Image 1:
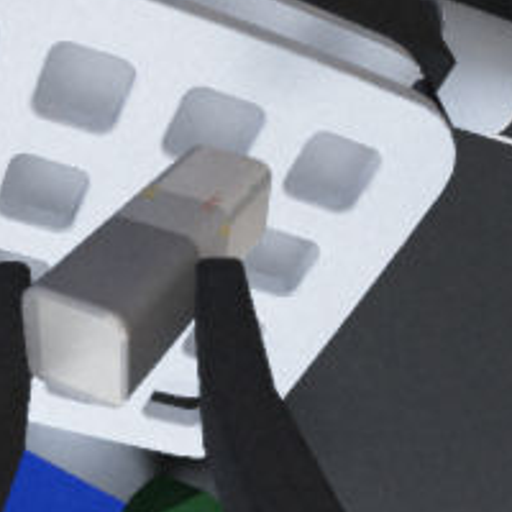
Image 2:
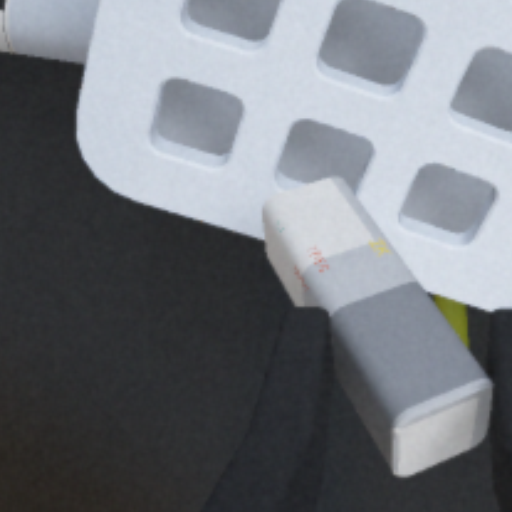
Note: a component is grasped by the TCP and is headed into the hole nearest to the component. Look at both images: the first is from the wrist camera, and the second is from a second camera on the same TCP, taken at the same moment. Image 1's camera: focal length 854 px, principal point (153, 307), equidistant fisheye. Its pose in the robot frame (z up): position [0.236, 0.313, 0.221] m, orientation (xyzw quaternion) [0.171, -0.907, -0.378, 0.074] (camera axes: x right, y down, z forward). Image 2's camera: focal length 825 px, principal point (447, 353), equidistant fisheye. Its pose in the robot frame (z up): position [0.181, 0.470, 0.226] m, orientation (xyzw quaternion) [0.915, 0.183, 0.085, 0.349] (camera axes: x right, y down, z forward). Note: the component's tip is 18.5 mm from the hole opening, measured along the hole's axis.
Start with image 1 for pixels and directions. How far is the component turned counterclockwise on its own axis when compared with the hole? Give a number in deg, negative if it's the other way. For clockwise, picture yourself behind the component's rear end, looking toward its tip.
21.9

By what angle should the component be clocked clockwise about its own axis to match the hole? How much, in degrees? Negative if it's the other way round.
21.9

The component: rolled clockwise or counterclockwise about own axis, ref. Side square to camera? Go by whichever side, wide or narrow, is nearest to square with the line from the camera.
Counterclockwise

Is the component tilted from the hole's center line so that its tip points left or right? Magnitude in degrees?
Right, 26.5°

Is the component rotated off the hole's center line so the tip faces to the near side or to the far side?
Far side

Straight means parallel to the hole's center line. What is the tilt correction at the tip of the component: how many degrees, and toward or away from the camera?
13.8° toward the camera
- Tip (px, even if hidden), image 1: (228, 191)
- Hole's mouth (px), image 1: (214, 131)
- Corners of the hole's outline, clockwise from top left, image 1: (190, 82), (272, 111), (235, 177), (157, 151)
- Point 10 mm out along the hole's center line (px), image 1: (217, 162)
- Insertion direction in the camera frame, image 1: [0.00, -0.71, 0.70]
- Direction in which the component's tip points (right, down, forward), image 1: [0.47, -0.52, 0.72]
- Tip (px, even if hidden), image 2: (305, 218)
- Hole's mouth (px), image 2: (322, 166)
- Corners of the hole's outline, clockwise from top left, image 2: (294, 116), (377, 144), (348, 212), (269, 187)
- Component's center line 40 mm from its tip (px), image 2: (412, 383)
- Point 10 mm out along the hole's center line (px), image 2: (317, 192)
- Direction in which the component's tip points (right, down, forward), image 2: [-0.49, -0.69, 0.53]
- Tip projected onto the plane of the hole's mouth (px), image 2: (315, 166)
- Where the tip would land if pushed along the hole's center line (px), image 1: (220, 131)
